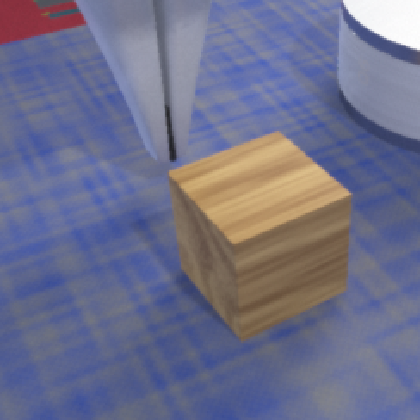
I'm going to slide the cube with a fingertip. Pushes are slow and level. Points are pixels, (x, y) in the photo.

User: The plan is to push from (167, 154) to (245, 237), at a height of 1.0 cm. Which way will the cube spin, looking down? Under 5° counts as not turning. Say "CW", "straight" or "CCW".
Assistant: straight
